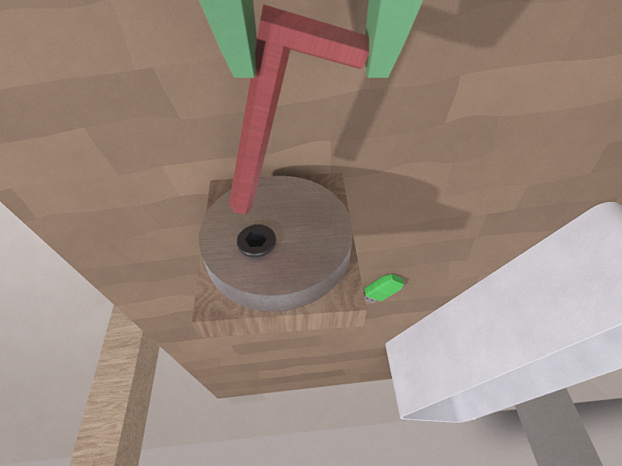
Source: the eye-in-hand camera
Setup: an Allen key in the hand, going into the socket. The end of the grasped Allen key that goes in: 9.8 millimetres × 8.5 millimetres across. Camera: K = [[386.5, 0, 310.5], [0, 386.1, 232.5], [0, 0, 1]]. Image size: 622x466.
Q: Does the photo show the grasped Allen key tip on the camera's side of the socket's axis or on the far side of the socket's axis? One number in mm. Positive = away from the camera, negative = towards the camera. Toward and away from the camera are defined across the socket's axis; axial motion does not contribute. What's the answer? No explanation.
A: 3.8
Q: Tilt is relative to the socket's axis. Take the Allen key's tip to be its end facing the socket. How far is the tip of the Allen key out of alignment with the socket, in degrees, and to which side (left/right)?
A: 16.0 degrees, left
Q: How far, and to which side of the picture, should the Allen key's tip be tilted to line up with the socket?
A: 16.0° to the right
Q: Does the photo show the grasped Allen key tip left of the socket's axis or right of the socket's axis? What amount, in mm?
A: 3.8 mm left
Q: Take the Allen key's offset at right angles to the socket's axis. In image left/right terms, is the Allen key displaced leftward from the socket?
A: Yes
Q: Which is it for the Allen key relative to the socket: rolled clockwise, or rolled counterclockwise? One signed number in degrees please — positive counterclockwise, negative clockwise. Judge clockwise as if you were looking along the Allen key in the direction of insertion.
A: -4.2
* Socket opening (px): [256, 238]
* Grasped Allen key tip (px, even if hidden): [240, 206]
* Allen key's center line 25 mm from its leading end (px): [249, 161]
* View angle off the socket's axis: 38.7°
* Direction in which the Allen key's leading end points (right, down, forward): [-0.27, 0.62, 0.74]
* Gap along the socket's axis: 18.3 mm
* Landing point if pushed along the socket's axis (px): [246, 234]
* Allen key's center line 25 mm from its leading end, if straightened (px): [230, 160]
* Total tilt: 16.2°
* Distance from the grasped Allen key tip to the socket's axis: 5.4 mm
